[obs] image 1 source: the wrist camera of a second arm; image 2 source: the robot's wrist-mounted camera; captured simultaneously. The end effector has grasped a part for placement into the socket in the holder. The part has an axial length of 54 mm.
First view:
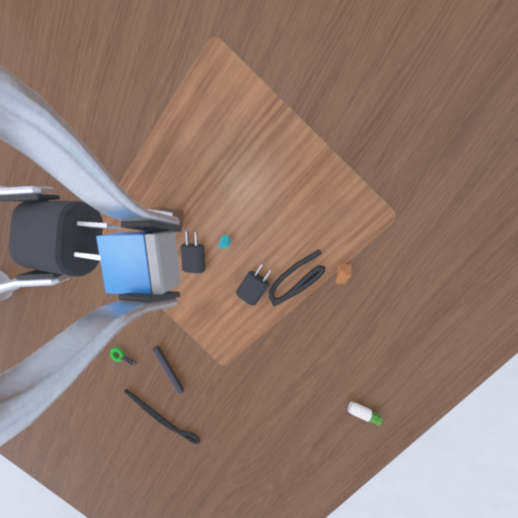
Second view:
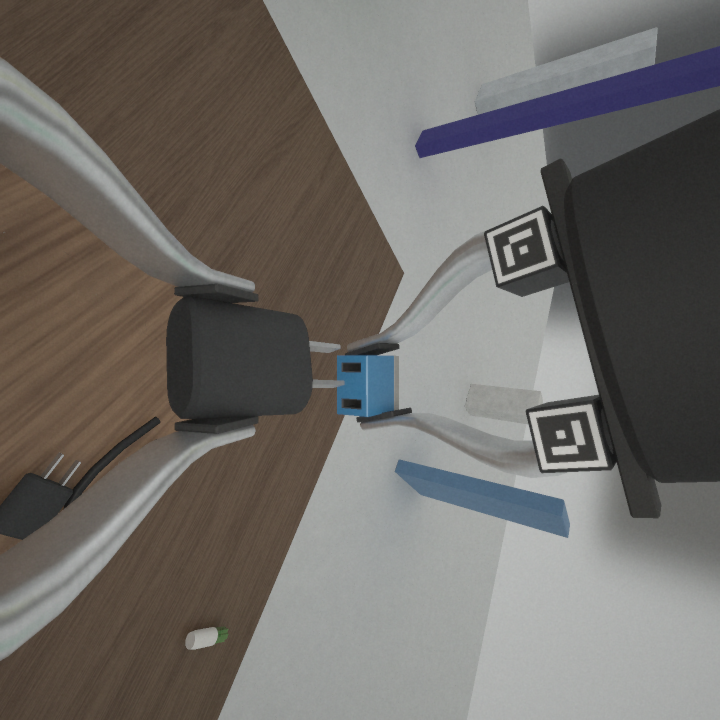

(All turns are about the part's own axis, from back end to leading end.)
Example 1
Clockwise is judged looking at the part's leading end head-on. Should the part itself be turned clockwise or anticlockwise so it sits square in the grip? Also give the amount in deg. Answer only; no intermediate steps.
anticlockwise, 13 degrees
